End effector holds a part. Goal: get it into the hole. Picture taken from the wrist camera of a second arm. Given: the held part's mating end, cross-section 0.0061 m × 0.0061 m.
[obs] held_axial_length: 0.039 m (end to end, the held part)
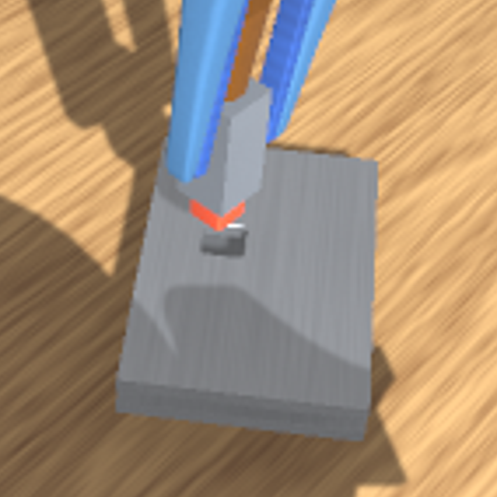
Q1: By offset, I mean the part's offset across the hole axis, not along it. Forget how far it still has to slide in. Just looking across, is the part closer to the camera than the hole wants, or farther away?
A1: closer

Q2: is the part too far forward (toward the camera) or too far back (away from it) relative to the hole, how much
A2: too far forward, 3.8 mm

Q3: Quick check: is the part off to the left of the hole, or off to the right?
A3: It's off to the left.

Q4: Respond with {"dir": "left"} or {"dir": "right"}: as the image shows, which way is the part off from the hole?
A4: {"dir": "left"}

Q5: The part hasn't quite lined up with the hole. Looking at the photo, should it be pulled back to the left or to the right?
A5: It should be pulled back to the right.

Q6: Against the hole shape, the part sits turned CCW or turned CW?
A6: CW

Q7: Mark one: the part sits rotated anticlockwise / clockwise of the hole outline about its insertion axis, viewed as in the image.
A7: clockwise
